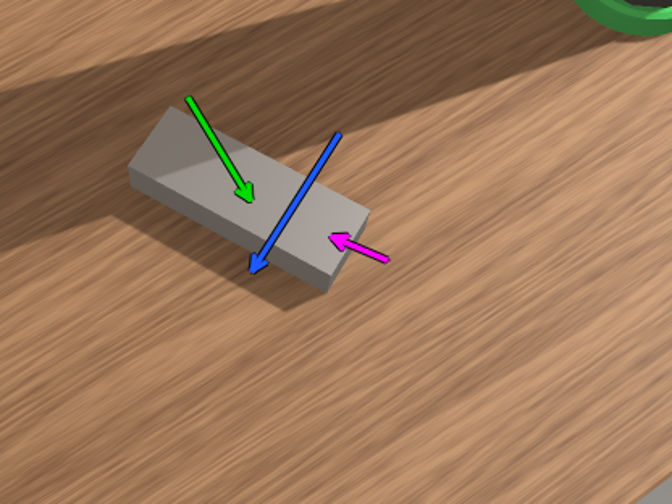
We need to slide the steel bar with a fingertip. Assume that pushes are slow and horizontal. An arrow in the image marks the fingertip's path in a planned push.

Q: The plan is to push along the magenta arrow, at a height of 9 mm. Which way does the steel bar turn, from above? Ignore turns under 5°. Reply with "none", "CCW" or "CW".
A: none
